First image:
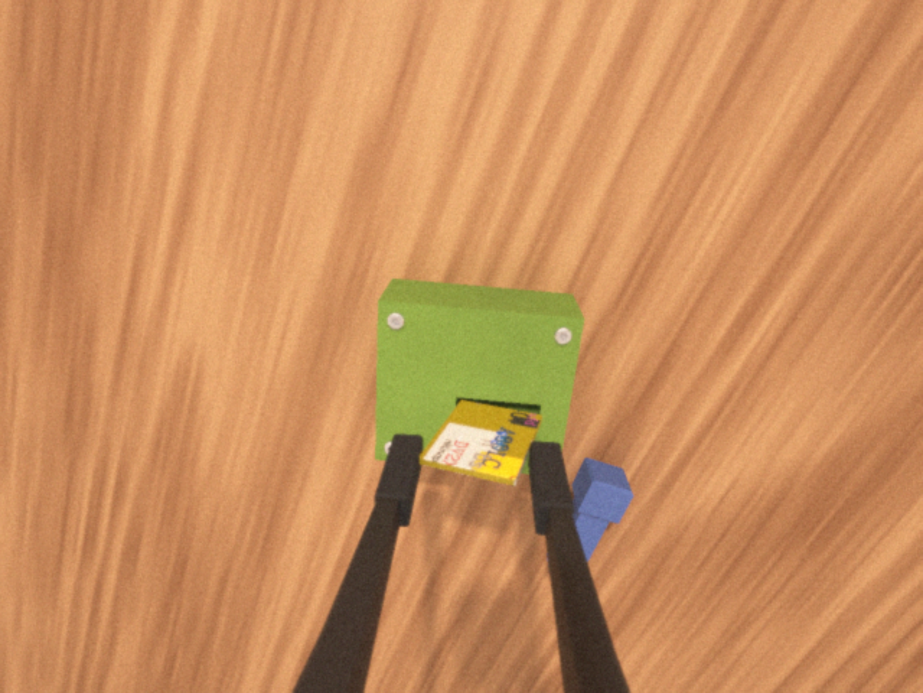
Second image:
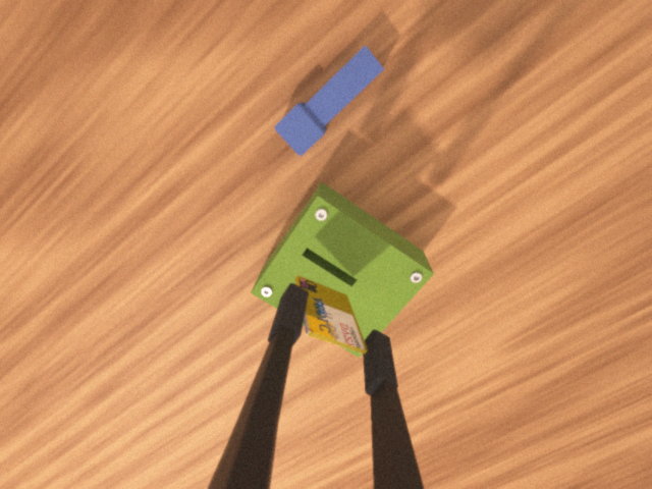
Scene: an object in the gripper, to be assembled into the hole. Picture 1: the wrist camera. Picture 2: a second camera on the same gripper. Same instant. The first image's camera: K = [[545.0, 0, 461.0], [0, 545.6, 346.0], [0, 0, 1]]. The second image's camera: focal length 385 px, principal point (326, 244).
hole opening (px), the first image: (498, 407)
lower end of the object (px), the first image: (500, 410)
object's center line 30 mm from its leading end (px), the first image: (468, 466)
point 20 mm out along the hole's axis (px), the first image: (498, 442)
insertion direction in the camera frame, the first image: [0.05, -0.38, 0.93]
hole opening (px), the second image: (329, 267)
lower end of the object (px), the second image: (321, 286)
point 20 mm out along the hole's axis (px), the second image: (327, 290)
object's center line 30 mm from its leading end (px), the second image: (337, 339)
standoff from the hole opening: 10 mm
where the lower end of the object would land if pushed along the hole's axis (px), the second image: (323, 275)
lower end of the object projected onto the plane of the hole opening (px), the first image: (500, 393)
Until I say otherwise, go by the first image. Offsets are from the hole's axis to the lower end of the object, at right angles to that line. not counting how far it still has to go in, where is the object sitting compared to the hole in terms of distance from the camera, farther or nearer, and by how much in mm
nearer, 5 mm
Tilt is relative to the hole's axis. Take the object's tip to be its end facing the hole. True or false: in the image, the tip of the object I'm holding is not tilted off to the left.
True
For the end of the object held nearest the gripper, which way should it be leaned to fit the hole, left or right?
right
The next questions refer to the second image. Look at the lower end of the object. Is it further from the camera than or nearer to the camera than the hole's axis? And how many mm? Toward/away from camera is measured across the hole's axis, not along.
further, 4 mm
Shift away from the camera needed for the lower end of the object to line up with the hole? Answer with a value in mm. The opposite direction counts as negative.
-4
